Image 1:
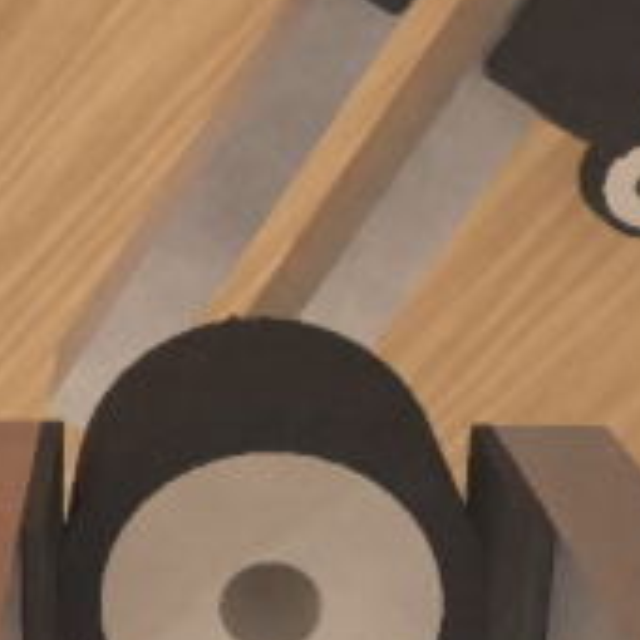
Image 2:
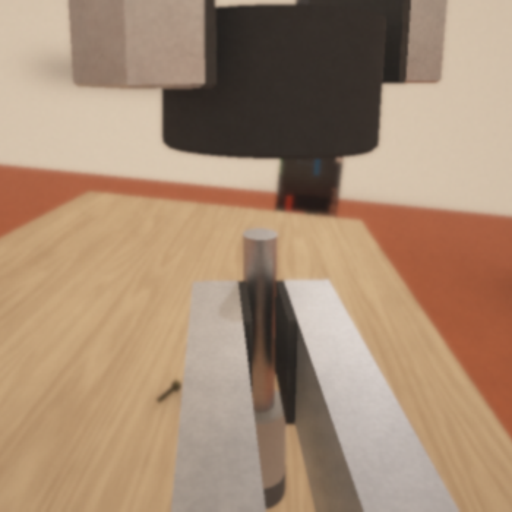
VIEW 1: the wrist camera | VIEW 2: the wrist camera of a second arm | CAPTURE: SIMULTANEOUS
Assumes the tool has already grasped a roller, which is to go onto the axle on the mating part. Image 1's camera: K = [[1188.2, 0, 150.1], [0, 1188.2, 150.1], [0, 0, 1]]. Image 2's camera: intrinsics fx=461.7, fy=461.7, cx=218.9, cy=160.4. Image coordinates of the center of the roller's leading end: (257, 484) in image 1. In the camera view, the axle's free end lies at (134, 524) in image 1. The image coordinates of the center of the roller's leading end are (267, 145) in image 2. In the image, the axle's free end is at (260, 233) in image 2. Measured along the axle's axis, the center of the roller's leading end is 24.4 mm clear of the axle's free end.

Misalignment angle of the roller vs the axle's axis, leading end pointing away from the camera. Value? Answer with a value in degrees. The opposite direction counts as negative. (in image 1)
-1
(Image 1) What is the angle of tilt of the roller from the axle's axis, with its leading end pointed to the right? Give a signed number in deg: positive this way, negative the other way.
2
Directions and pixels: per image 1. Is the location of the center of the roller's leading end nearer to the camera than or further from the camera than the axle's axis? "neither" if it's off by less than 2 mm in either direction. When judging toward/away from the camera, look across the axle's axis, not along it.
Nearer
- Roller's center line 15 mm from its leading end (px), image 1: (266, 568)
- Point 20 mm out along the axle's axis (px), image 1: (131, 619)
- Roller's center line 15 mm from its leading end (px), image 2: (269, 58)
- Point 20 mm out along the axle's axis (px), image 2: (260, 149)
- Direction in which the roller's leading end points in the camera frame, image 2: [-0.01, 0.99, 0.15]
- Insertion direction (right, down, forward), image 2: [0.01, 0.98, 0.18]
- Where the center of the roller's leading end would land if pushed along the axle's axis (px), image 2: (266, 274)
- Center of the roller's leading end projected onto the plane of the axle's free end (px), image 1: (240, 387)
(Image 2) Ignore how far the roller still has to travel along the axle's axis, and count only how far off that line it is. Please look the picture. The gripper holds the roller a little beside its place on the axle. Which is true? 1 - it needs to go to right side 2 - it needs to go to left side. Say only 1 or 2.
2
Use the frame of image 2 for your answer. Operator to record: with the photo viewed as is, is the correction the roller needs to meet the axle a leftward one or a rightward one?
Leftward
